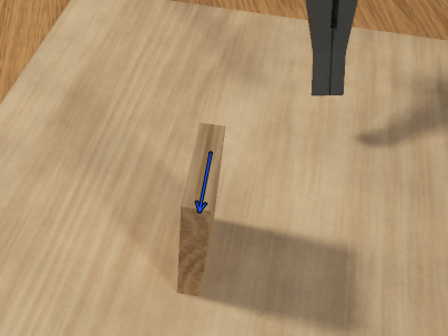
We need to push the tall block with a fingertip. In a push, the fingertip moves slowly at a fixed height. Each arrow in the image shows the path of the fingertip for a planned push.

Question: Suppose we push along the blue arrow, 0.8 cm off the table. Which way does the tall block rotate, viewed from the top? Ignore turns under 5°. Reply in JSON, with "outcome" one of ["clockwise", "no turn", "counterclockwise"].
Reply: {"outcome": "no turn"}
